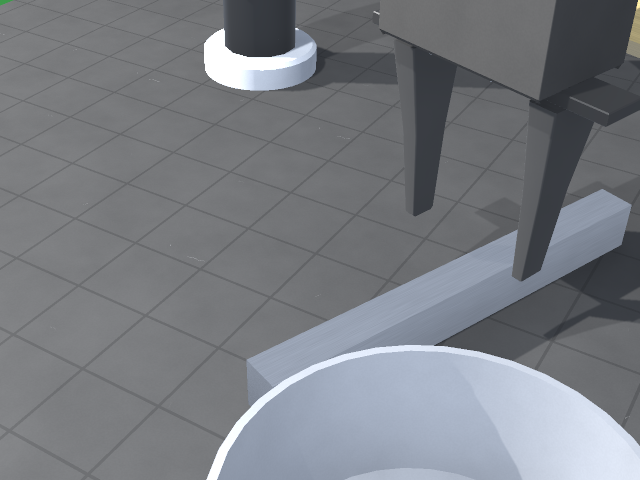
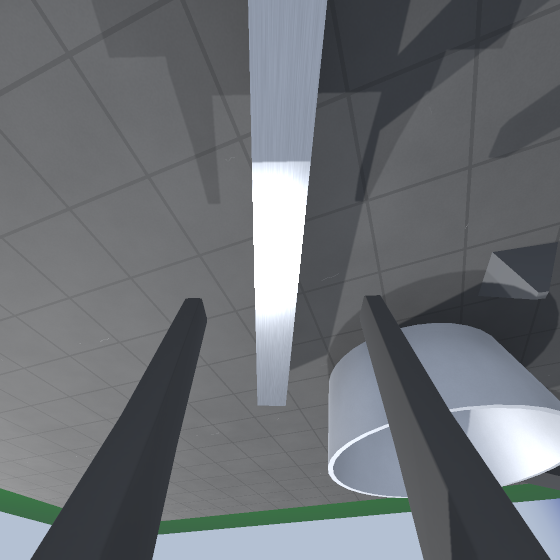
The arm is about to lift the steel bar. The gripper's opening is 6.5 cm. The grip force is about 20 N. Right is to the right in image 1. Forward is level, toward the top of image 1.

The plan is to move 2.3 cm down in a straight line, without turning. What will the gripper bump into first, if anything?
Nothing
